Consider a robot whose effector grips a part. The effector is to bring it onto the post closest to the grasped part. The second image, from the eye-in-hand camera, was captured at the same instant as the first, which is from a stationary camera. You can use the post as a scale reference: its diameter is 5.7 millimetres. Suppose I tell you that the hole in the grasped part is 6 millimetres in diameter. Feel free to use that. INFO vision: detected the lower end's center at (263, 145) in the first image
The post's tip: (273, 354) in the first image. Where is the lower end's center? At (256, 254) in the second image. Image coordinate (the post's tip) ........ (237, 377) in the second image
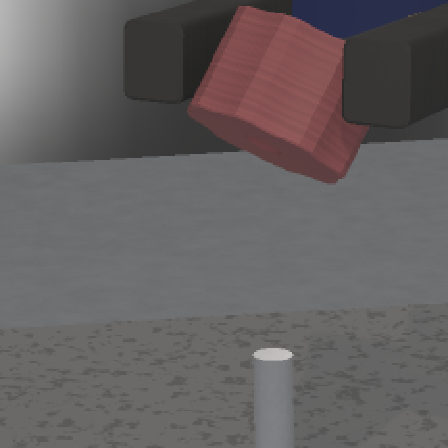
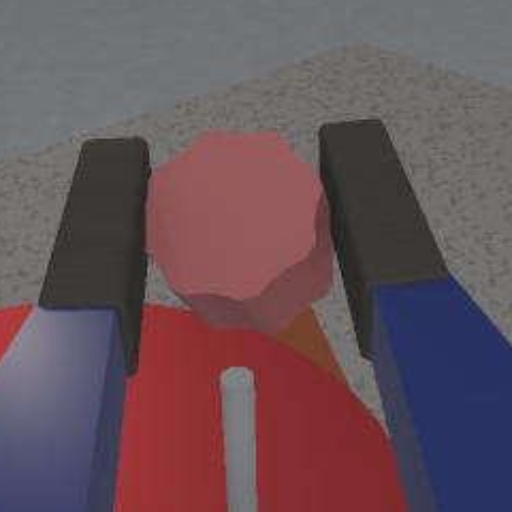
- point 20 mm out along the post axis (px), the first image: (271, 220)
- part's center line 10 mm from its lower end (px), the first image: (293, 83)
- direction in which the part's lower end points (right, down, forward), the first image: [-0.45, 0.89, -0.07]
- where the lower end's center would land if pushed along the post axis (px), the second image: (258, 395)
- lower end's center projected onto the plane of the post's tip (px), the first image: (266, 341)
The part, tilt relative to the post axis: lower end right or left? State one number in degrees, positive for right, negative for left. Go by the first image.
-26
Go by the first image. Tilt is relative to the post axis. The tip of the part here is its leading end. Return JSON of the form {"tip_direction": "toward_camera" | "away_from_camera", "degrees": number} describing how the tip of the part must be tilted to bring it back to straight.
{"tip_direction": "away_from_camera", "degrees": 24}
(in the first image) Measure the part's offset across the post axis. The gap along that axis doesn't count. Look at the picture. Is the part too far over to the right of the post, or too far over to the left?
left
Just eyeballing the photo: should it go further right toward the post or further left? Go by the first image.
It should go further right.
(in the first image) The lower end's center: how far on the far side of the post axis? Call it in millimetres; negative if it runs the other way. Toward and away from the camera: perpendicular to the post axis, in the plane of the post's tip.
+6
